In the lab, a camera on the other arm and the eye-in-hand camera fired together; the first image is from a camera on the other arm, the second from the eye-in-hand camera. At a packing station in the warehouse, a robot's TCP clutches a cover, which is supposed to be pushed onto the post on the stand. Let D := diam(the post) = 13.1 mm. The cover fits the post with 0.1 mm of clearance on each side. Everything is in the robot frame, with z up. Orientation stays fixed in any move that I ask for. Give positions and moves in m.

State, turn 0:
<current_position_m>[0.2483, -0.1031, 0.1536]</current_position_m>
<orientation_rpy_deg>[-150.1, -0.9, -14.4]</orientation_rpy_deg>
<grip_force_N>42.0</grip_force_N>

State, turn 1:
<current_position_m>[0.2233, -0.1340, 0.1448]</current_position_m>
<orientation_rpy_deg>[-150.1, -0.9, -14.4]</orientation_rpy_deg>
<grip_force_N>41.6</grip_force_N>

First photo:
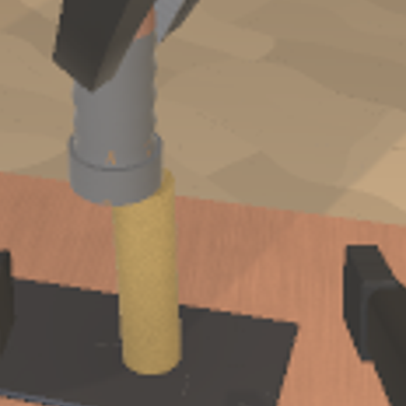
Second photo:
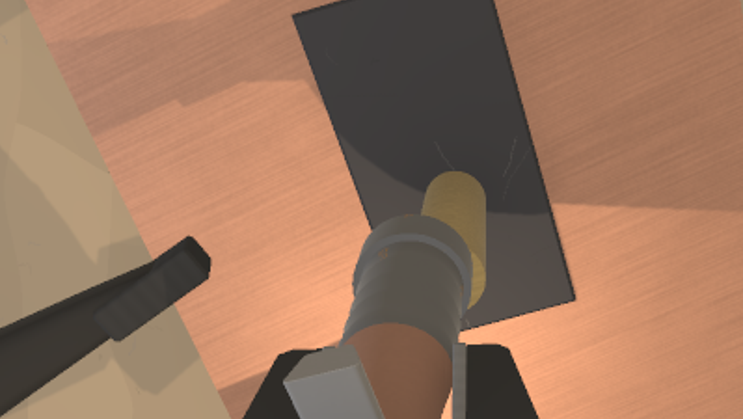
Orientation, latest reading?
[-150.1, -0.9, -14.4]
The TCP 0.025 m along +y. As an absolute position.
[0.2233, -0.1090, 0.1448]
